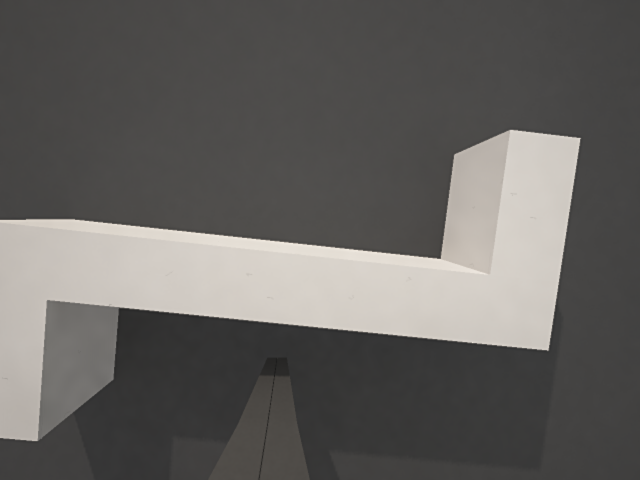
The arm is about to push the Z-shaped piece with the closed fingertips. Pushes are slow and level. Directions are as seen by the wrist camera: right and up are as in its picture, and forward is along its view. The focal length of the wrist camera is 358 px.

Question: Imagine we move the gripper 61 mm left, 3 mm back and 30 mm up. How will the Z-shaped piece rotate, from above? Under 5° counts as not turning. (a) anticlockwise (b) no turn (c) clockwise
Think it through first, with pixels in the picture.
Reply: The push goes from (277, 362) to (59, 259).
In the picture, it goes mostly left.
The center of mass is at (277, 276).
The push's line passes below the center of mass.
Pushing left, below the center of mass, turns it clockwise.
Answer: c
